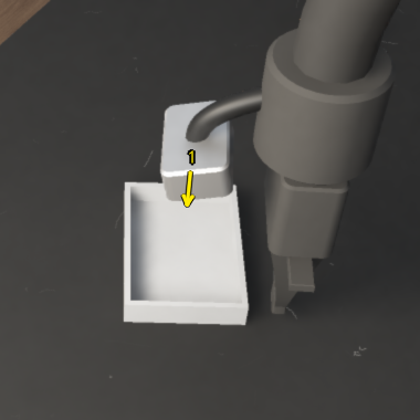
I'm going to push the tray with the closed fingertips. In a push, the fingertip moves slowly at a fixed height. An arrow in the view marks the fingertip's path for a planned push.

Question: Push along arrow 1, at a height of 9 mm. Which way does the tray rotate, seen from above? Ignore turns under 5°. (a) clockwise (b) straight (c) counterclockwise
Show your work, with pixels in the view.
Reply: The push goes from (190, 172) to (187, 204).
In the view, it goes mostly down.
The center of mass is at (181, 253).
The push's line passes through the center of mass.
Pushing down, through the center of mass, slides it with almost no turn.
Answer: b
